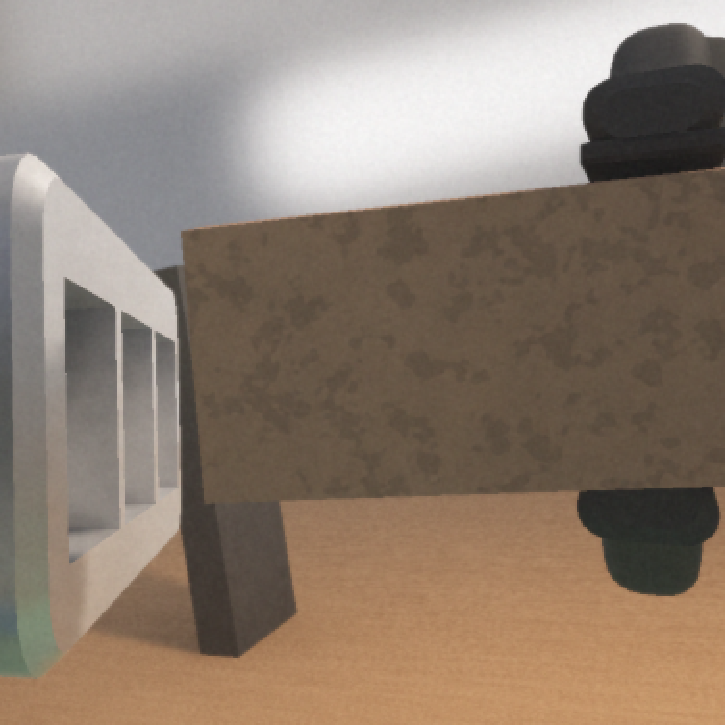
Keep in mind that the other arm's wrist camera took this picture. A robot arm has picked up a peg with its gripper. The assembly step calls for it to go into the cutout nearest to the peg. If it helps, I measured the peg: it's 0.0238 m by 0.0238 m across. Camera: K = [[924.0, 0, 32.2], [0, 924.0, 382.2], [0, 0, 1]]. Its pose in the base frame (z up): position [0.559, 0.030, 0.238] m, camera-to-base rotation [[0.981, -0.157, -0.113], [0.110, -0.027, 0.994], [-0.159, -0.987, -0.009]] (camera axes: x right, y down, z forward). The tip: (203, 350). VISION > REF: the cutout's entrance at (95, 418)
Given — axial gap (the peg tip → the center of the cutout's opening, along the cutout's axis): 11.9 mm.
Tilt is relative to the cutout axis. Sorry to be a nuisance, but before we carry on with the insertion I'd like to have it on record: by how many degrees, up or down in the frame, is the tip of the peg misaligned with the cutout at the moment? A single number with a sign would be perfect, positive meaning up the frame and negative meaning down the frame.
-3°
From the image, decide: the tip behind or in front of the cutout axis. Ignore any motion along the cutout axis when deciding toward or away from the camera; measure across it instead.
In front
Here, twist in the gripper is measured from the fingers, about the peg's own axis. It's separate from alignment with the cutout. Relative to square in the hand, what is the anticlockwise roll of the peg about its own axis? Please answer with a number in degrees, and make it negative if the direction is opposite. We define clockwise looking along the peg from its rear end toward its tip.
+7
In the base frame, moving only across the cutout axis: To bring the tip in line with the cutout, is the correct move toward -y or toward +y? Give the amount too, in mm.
+y, 4.4 mm
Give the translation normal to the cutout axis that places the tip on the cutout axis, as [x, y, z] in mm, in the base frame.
[-0.2, 4.4, -6.8]
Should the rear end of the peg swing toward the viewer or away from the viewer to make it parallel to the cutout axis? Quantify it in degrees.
0°
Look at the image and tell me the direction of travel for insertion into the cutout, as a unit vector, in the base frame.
[-0.98, 0.16, 0.13]
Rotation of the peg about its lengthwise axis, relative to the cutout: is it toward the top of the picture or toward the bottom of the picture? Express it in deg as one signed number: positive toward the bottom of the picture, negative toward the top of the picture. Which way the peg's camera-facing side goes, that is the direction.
+12
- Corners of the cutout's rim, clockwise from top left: (64, 276), (115, 306), (120, 528), (69, 564)
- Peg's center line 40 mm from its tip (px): (671, 314)
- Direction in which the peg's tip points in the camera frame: [-0.96, 0.07, 0.27]
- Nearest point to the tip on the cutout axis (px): (209, 416)
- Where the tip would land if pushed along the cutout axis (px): (84, 354)
